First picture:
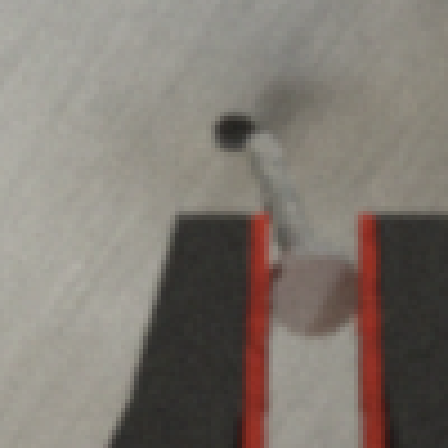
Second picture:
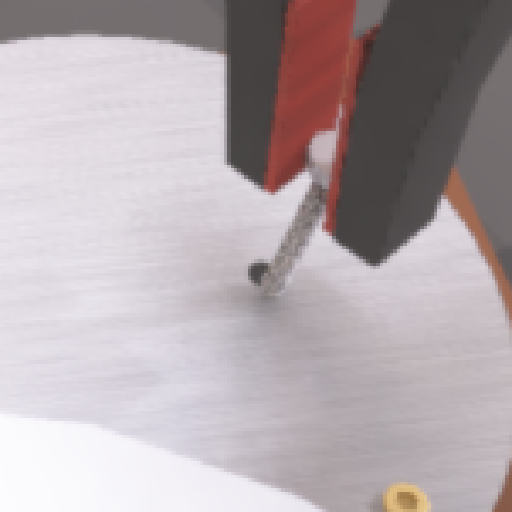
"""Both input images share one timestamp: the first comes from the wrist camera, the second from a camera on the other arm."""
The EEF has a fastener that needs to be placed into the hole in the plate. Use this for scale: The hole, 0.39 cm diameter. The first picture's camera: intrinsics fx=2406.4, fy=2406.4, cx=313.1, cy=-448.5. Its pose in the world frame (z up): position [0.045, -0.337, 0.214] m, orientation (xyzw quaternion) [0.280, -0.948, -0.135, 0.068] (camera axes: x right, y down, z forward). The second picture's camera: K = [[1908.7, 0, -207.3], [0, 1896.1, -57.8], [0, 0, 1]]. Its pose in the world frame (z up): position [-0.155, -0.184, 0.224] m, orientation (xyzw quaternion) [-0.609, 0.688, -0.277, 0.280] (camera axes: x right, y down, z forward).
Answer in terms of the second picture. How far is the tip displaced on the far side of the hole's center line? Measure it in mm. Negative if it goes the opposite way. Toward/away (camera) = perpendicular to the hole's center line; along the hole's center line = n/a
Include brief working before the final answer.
The second picture: tip at (272, 287), hole at (263, 273)
The first picture: tip at (261, 147), hole at (234, 133)
Let g be the gap along the axis, d the offset away from the second picture's camera, and s the offset to the right in the second picture
s ≈ 1.4 mm
In the second picture it looks -1.3 mm out along the axis: 0.61 g + 0.79 d = -1.3
In the first picture it looks 1.3 mm out along the axis: 0.51 g - 0.74 d - 0.43 s = 1.3
Solving: g = 0.6 mm, d = -2.1 mm
So: -2.1
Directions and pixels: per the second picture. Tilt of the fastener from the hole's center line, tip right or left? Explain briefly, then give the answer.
Tip at (272, 287)
20 mm back along its center line: (322, 189)
If it were straight, that would be at (293, 184)
The difference has a component of 29.3 px right
At about 9.06 px/mm, that's 29.3 / 9.06 = 3.2 mm
Its tail end leans asin(3.2 / 20) = 9° that way, so its tip points left
So: left
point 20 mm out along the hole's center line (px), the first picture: (239, 265)
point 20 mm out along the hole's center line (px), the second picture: (283, 171)
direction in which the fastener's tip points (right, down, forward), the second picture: [-0.11, 0.69, 0.71]
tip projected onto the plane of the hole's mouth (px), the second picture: (271, 290)
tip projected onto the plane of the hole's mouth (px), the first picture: (261, 143)
